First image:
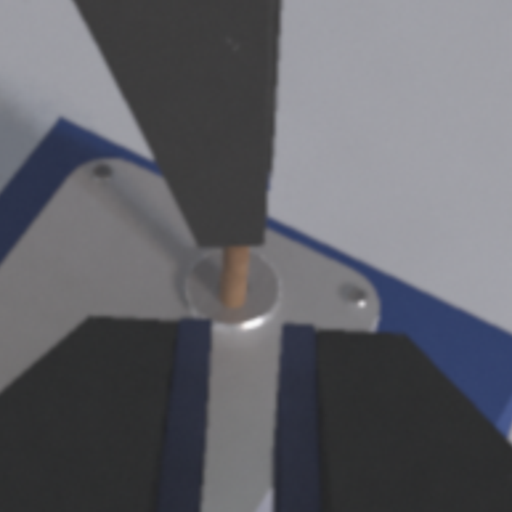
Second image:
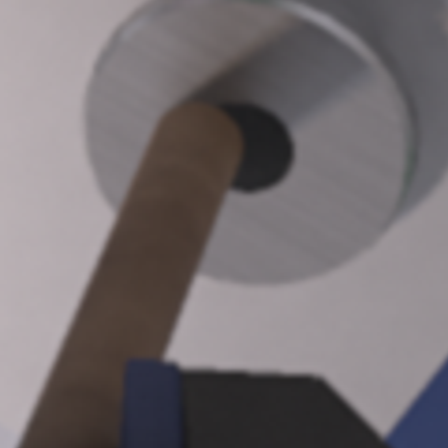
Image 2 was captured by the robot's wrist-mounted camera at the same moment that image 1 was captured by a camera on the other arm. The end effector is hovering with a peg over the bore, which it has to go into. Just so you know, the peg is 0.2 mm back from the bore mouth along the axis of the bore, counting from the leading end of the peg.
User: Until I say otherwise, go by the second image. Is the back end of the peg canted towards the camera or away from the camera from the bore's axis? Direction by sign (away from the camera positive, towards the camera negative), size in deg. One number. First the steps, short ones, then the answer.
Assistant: Tip at (197, 142)
20 mm back along its center line: (114, 347)
If it were straight, that would be at (114, 347)
The difference has a component of 0.0 px towards the camera
At about 16.71 px/mm, that's 0.0 / 16.71 = 0.0 mm
Its back end leans asin(0.0 / 20) = 0° that way
=> 0
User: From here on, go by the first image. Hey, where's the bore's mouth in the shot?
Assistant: (233, 286)
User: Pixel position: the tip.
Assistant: (232, 297)
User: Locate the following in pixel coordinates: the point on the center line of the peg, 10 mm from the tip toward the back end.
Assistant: (234, 266)
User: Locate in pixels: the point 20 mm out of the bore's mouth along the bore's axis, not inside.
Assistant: (238, 224)
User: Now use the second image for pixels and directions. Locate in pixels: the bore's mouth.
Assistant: (243, 148)
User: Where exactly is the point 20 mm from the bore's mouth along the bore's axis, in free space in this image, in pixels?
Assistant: (165, 353)
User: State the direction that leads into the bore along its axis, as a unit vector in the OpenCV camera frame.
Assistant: [0.26, -0.59, 0.77]
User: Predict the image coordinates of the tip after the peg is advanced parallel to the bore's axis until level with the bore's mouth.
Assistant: (197, 141)
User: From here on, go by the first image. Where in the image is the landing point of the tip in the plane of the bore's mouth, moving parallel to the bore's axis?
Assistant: (232, 297)
